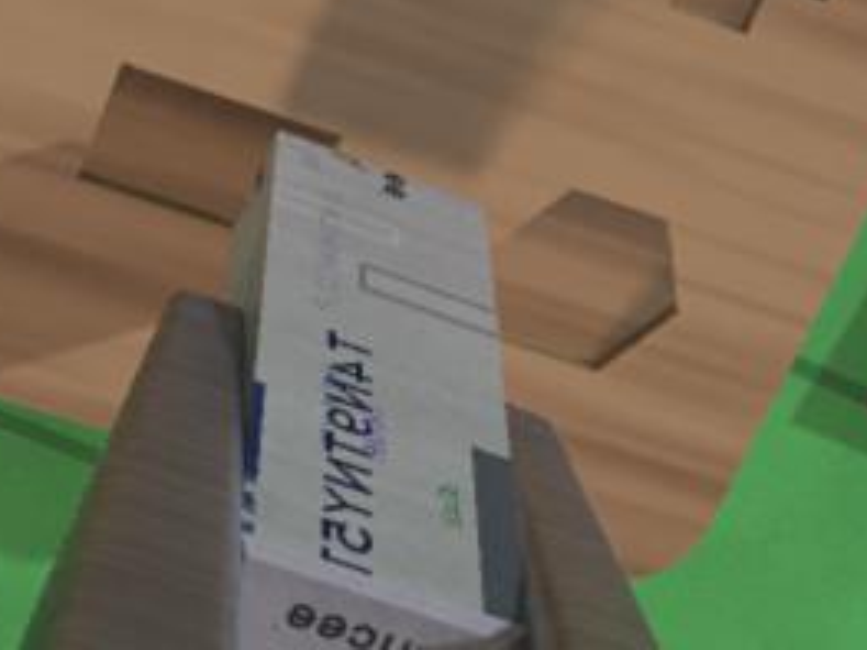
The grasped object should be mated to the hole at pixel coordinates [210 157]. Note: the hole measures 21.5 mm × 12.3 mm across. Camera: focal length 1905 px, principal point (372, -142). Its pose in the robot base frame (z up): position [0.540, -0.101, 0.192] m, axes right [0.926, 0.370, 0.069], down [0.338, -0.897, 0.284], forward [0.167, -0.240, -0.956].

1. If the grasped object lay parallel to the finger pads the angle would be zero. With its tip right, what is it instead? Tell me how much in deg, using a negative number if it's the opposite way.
0
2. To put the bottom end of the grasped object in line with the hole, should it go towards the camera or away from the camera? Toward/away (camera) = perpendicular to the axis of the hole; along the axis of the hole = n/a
towards
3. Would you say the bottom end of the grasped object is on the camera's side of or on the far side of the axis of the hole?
far side
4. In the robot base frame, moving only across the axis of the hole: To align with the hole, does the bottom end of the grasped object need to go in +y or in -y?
-y
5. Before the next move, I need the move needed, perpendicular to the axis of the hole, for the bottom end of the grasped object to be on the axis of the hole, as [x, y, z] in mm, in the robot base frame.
[-12.9, -3.4, 0.0]
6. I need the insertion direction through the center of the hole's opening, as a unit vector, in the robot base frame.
[0.00, 0.00, -1.00]
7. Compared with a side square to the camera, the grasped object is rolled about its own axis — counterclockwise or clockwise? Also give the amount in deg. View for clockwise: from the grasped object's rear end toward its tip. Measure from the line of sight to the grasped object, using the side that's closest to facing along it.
clockwise, 22 degrees
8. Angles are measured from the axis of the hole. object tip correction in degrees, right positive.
-4
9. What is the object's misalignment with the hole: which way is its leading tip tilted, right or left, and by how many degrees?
Right, 4 degrees
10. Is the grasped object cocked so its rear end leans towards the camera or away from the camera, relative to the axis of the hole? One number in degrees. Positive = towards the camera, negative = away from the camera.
-4
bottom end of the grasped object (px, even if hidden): (358, 210)
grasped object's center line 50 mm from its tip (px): (353, 625)
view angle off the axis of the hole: 25 degrees
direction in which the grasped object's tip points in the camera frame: [0.00, -0.36, 0.93]
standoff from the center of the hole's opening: 0.0081 m
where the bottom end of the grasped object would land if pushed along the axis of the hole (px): (353, 169)
